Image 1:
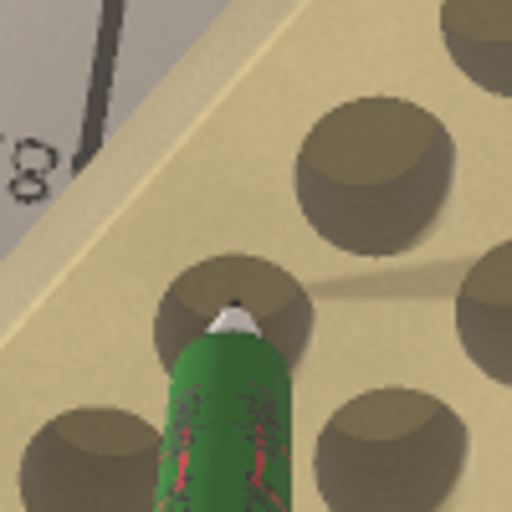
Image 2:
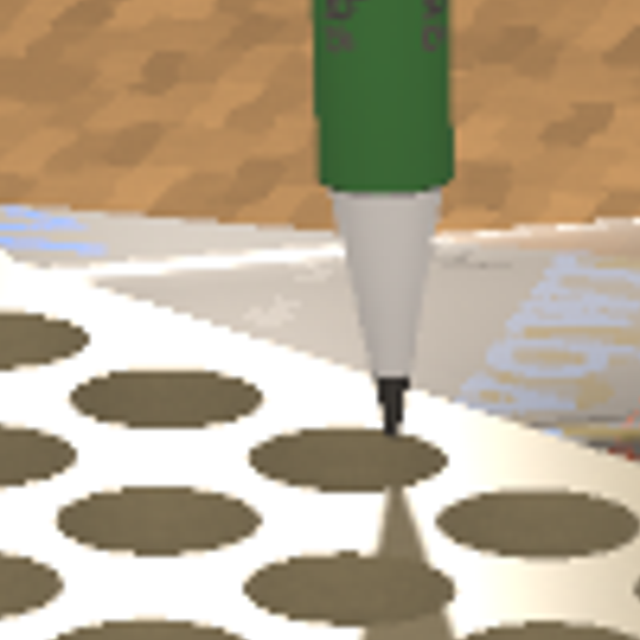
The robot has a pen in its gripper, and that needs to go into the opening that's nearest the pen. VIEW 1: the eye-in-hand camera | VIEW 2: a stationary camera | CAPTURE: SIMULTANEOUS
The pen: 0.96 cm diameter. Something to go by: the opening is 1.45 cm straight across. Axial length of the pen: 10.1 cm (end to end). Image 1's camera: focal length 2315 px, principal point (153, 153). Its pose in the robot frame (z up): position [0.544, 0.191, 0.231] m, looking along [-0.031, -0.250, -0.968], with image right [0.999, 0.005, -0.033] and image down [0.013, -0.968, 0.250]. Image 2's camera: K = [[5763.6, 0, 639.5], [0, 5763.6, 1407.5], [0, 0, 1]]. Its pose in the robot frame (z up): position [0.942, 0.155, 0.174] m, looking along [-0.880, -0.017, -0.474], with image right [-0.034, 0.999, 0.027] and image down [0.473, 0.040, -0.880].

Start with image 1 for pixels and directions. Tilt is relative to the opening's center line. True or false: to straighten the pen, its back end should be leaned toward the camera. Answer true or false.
true
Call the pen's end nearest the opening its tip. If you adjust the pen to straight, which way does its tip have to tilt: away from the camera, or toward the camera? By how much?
Away from the camera, 2 degrees
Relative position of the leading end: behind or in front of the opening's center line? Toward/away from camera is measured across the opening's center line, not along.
In front
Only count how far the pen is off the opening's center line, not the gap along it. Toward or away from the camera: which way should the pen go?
Away from the camera
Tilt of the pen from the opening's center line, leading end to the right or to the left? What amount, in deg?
1° right
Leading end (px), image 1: (235, 303)
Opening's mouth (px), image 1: (235, 332)
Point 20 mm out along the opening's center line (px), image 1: (235, 413)
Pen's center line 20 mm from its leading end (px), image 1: (230, 391)
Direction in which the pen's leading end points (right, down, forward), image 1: [0.05, -0.28, 0.96]
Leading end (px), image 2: (392, 436)
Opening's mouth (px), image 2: (347, 459)
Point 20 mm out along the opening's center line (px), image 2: (348, 186)
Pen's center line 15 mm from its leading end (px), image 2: (387, 231)
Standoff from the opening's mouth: 2 mm
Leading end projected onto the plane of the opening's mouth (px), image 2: (392, 460)
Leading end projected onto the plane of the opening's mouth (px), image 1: (235, 297)
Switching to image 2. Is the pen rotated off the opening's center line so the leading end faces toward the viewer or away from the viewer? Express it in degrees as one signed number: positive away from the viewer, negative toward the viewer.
-1
